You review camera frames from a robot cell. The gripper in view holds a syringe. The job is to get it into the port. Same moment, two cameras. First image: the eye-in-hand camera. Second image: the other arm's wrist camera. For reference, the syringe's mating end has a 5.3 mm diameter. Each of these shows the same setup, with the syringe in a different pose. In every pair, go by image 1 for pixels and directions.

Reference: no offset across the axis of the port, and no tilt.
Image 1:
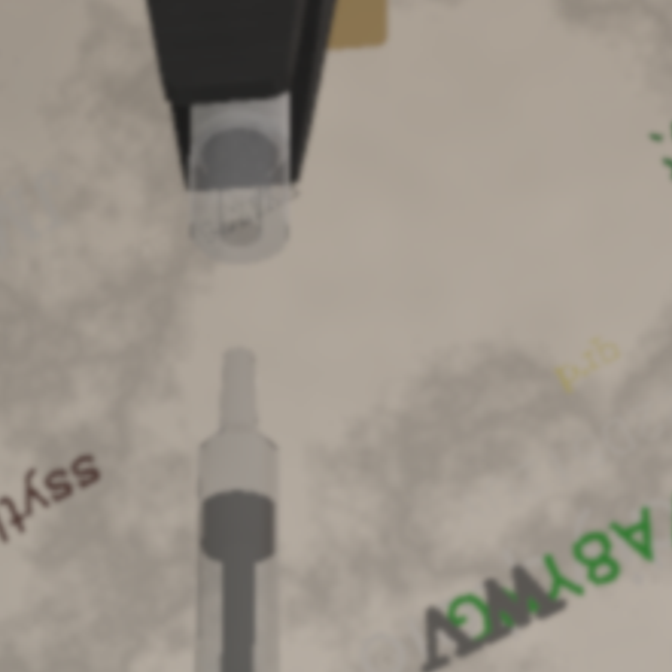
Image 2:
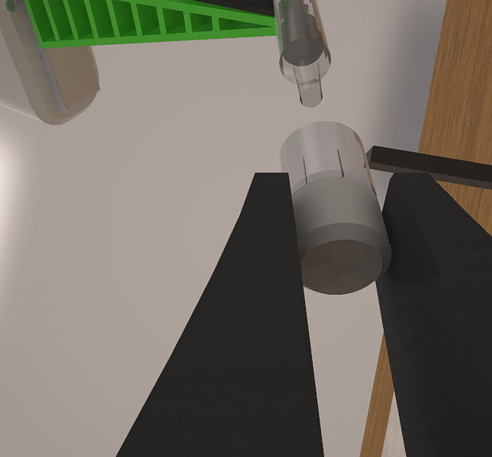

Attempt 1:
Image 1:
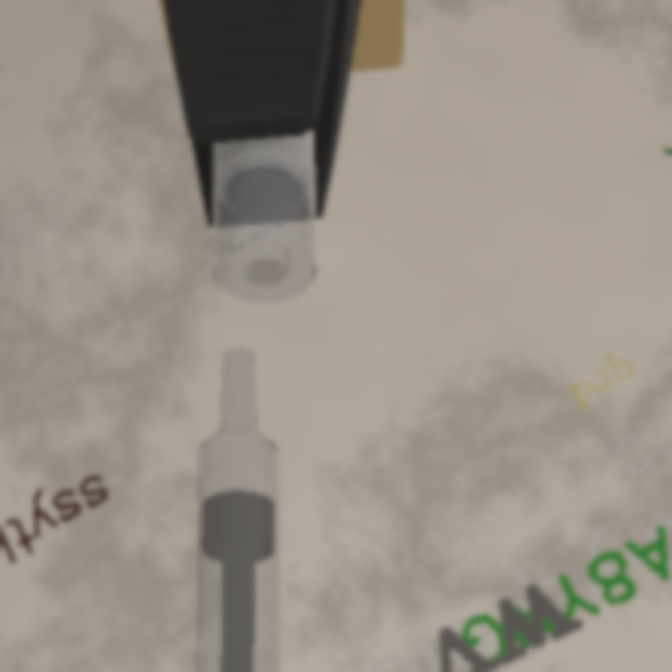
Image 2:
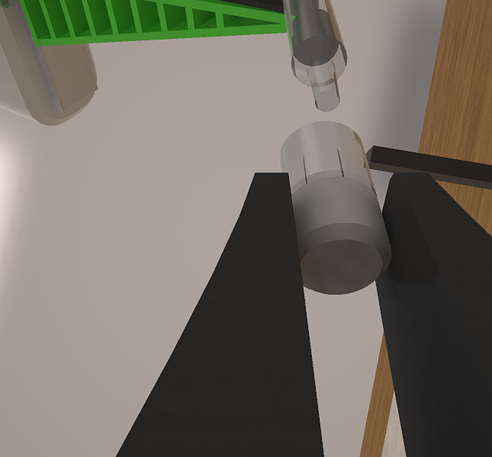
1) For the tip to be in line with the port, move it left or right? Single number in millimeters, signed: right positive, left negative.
+3.5

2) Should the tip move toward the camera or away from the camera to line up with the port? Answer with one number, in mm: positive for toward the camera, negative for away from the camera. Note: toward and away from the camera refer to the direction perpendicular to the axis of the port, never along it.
+2.2
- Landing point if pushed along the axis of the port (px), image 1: (238, 282)

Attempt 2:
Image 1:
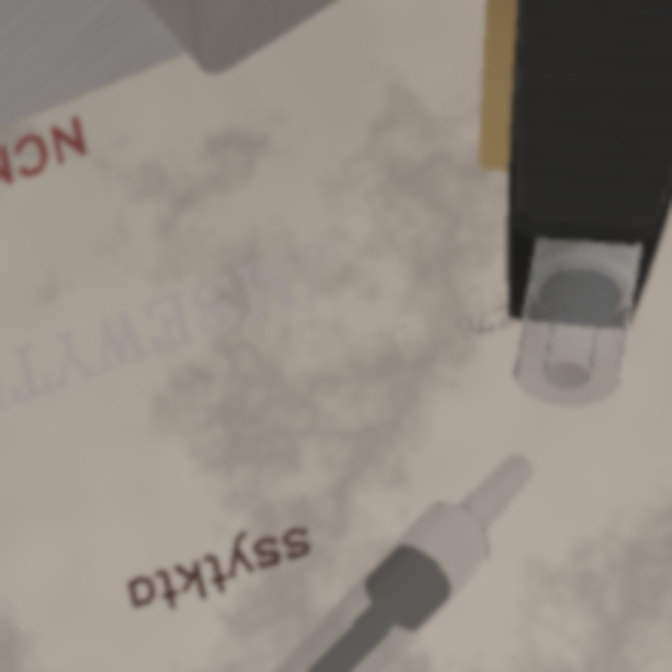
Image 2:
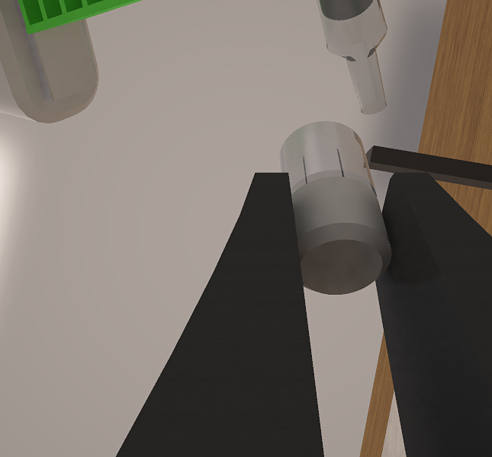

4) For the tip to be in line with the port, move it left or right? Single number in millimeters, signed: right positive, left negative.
+3.9

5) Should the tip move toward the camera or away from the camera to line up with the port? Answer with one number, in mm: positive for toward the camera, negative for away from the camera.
+9.3
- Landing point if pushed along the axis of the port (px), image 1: (530, 412)

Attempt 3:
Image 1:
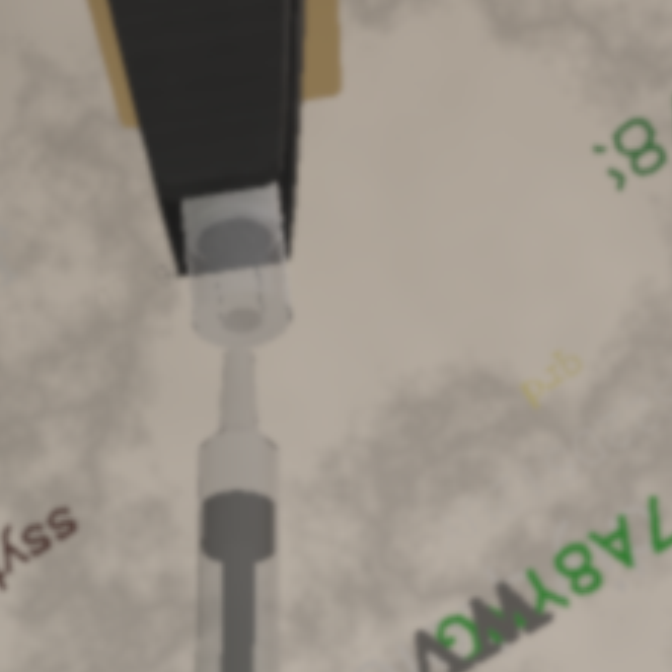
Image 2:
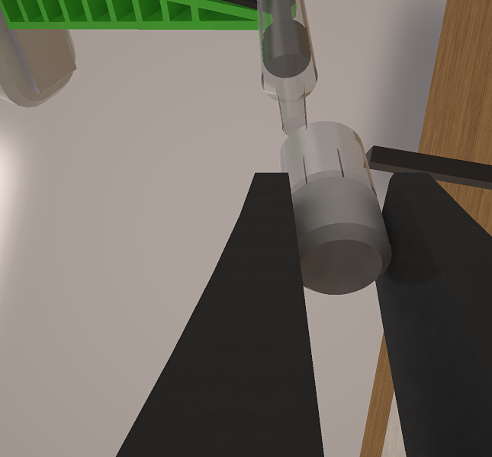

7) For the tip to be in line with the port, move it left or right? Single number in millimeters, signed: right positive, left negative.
+1.0

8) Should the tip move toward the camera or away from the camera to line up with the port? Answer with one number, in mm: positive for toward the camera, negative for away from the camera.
-3.8
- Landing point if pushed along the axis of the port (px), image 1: (233, 305)

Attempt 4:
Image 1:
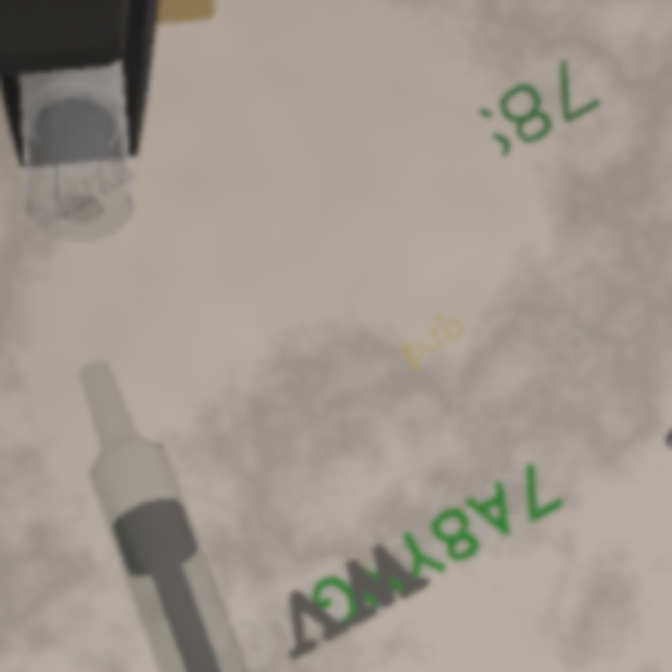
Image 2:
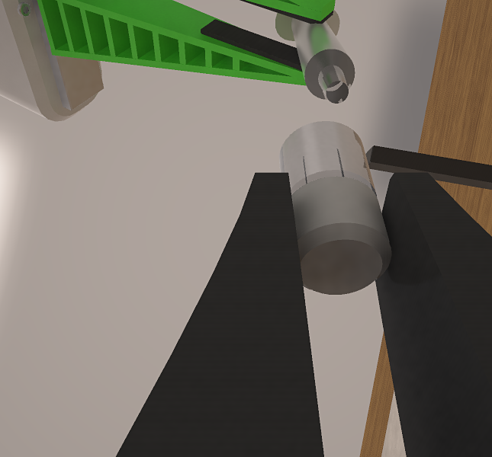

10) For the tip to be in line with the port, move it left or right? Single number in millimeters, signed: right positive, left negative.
-0.4

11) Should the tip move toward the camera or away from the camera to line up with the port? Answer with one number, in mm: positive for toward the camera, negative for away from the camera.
+5.1
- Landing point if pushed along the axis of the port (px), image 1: (85, 233)
